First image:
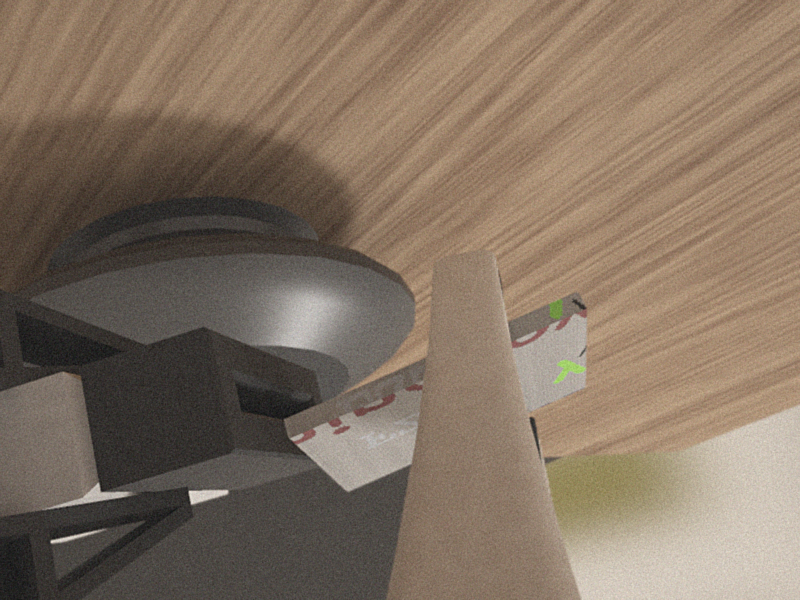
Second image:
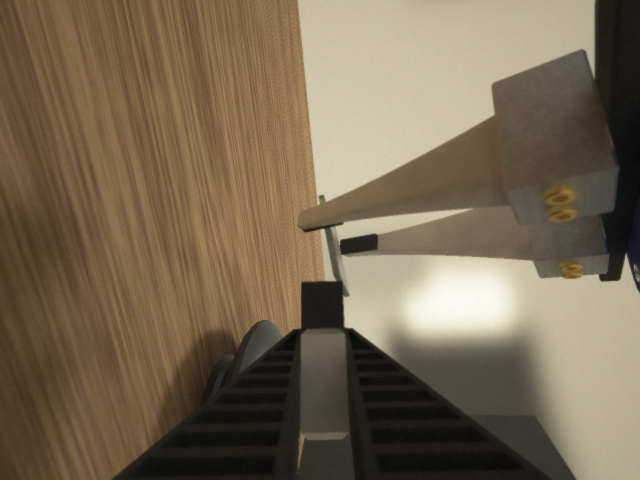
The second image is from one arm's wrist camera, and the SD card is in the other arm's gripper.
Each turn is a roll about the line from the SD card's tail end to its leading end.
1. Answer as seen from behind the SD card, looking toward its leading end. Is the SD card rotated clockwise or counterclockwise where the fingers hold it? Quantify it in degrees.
Counterclockwise, 23.1°
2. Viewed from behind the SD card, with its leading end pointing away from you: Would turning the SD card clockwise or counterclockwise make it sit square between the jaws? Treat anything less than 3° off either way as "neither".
Clockwise
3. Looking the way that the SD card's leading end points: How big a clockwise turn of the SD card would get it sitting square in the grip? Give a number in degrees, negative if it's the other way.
+23.1
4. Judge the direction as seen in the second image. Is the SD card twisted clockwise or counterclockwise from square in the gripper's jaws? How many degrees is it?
Clockwise, 23.1°
